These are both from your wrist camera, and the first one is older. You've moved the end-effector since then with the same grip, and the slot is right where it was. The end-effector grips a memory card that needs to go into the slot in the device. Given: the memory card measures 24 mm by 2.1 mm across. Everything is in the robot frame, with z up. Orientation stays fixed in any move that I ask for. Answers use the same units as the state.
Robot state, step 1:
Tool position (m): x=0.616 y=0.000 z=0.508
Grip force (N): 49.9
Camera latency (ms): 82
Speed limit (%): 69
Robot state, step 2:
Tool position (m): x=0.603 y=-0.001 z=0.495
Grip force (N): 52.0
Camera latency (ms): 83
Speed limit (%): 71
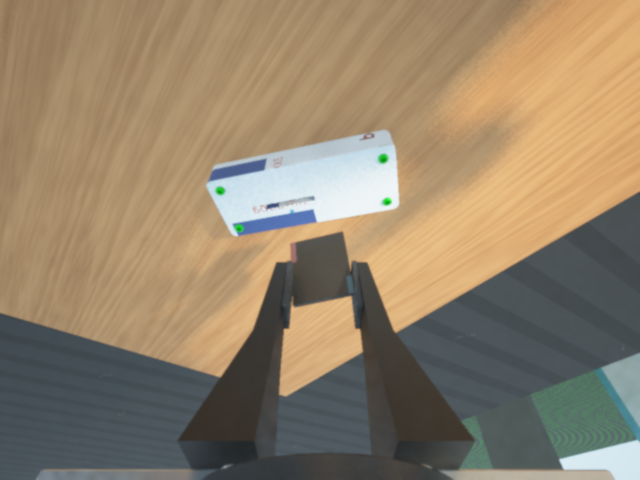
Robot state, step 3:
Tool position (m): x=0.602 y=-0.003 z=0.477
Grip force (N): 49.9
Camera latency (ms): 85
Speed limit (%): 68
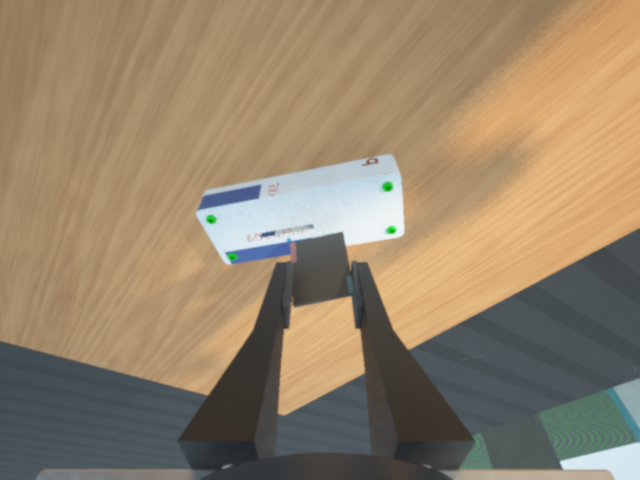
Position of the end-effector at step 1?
x=0.616 y=0.000 z=0.508

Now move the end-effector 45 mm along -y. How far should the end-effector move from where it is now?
x=0.000 y=-0.045 z=0.000
